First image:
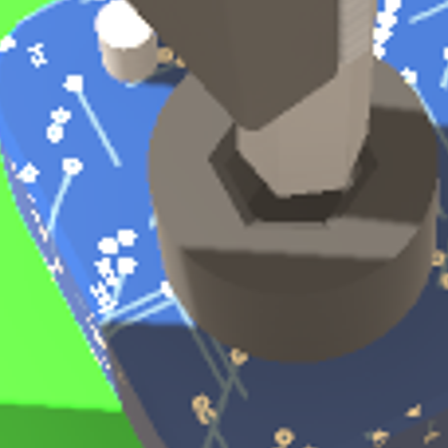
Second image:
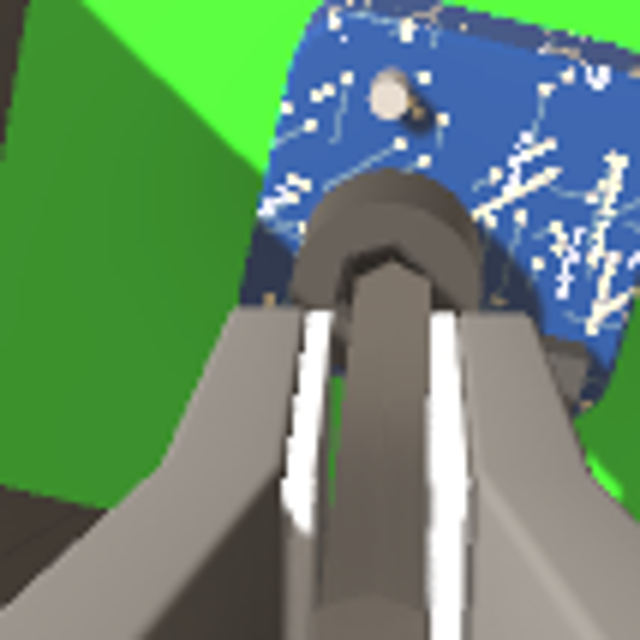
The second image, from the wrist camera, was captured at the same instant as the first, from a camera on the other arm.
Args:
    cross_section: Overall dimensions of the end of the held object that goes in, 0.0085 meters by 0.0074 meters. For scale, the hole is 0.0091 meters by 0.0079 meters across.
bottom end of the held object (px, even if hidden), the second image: (393, 298)
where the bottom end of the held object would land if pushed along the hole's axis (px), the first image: (303, 154)
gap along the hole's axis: 1.4 mm
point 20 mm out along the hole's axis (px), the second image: (374, 375)

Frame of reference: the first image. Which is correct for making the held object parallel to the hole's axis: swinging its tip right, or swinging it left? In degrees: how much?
2° right
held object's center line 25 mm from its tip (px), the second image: (385, 418)
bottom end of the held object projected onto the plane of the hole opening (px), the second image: (393, 293)
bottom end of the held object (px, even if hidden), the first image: (302, 144)

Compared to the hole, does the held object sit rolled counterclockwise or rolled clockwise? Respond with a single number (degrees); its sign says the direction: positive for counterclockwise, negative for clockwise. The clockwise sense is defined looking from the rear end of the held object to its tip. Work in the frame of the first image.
+11

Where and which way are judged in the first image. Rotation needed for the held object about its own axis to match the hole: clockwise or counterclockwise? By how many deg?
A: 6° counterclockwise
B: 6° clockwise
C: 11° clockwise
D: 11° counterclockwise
C

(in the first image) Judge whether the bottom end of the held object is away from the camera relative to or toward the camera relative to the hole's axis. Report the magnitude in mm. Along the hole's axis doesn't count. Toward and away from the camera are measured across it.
0.4 mm away
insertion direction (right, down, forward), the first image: [-0.03, 0.41, 0.91]

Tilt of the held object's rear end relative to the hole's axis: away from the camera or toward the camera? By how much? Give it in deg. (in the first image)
1° toward

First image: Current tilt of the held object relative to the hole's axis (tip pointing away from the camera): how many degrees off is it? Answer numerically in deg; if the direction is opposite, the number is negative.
+1
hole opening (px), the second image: (385, 292)
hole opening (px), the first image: (293, 161)
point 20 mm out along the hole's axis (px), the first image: (282, 8)
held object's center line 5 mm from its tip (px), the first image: (303, 109)

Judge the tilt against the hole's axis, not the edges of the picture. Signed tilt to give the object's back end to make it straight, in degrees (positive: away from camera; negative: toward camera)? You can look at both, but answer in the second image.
-2°

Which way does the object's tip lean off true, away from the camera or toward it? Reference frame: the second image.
Toward
